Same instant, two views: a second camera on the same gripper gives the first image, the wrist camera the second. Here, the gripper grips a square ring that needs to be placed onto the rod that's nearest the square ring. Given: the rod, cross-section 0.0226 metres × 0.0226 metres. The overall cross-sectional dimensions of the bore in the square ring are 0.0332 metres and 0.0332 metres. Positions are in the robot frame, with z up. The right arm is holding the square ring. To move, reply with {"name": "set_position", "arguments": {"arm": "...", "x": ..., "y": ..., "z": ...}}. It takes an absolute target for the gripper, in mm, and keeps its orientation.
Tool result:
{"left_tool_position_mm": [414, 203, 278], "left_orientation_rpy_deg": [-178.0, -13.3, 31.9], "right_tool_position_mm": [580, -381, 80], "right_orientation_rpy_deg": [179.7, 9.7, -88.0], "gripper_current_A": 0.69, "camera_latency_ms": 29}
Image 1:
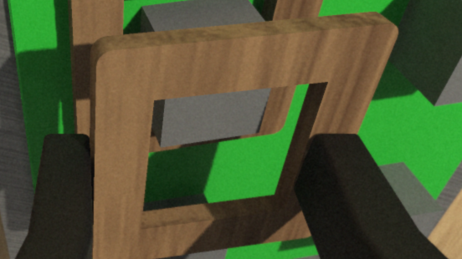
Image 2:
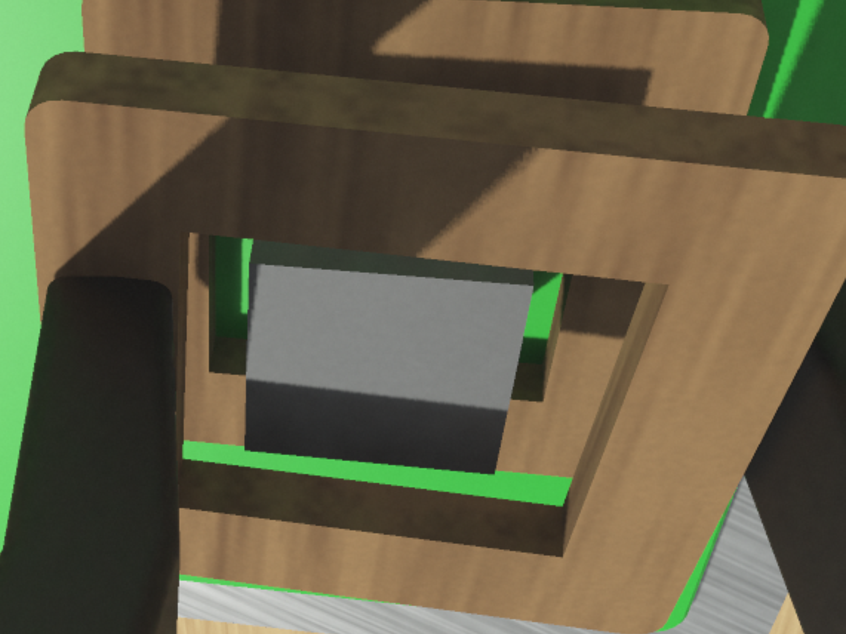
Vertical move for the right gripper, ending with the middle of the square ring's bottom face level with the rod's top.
{"name": "set_position", "arguments": {"arm": "right", "x": 580, "y": -381, "z": 74}}
